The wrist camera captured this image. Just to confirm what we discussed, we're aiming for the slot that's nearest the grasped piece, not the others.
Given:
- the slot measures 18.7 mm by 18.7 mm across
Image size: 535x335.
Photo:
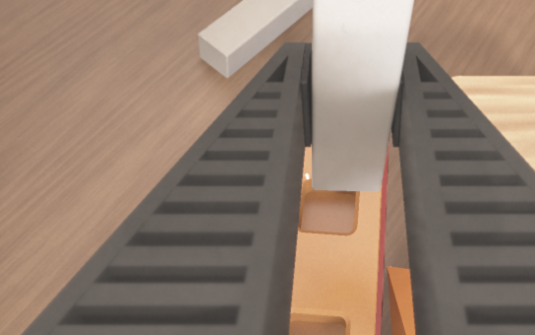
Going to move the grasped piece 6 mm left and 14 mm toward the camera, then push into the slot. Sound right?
No. That move goes the wrong way. Tilt the grasped piece's rear end 3.2° left and 8.0° toward the camera, pivoting on its tip. Roll it 4.2° clockwise, as seen from its rear end. Move the grasped piece 6 mm left and 14 mm away from the camera. Then push it straight in.

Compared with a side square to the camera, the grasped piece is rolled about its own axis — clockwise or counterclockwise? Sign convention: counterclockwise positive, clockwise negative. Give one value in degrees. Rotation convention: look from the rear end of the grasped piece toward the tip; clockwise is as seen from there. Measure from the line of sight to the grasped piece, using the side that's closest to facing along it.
4.0

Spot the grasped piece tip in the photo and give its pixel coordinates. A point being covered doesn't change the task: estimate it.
(346, 163)

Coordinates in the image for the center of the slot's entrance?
(327, 203)

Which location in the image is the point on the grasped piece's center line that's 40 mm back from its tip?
(356, 40)

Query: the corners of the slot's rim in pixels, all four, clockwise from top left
(303, 176), (356, 180), (352, 232), (296, 228)

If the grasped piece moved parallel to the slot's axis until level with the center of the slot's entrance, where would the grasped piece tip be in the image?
(346, 242)

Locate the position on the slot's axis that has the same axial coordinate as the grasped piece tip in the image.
(321, 116)

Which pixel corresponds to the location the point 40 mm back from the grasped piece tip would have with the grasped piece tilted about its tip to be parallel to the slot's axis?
(346, 63)

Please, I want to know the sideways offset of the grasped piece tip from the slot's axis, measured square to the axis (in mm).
15 mm
